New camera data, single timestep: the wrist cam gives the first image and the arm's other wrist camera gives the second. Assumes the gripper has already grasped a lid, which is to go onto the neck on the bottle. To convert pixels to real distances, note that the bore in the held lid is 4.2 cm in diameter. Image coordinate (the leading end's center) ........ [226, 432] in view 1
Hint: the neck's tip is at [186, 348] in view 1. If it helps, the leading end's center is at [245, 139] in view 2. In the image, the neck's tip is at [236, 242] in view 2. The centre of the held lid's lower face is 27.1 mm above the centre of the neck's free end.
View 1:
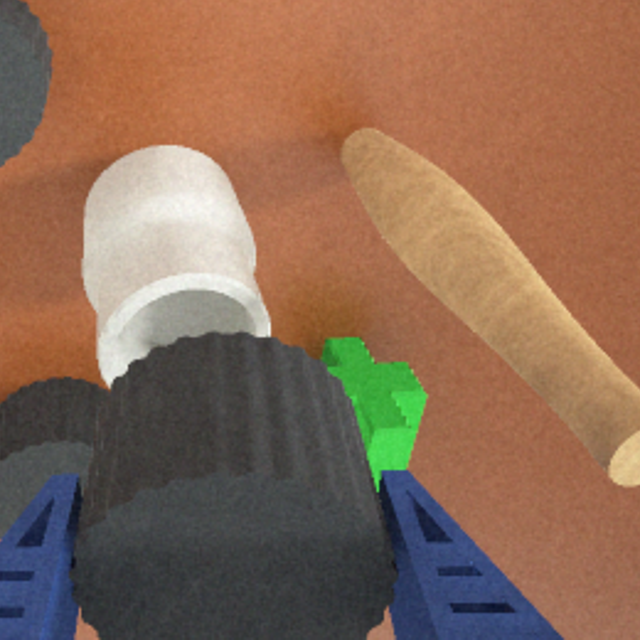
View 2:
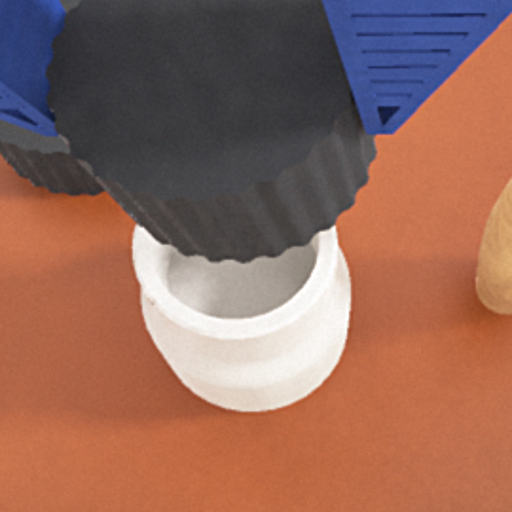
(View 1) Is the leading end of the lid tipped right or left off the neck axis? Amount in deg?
Right, 10°
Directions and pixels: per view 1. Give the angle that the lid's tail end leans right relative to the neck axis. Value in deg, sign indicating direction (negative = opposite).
-10
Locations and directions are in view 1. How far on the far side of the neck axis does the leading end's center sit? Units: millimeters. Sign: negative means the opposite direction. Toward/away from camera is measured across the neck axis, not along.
-7
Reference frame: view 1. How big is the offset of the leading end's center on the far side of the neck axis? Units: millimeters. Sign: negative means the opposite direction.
-7
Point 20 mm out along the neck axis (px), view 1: [202, 430]
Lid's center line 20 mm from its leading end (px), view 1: [232, 563]
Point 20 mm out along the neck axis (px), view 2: [225, 197]
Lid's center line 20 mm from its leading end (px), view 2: [210, 70]
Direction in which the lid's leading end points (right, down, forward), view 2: [0.02, 0.33, 0.94]
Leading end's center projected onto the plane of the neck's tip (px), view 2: [256, 207]
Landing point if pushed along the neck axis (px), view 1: [200, 318]
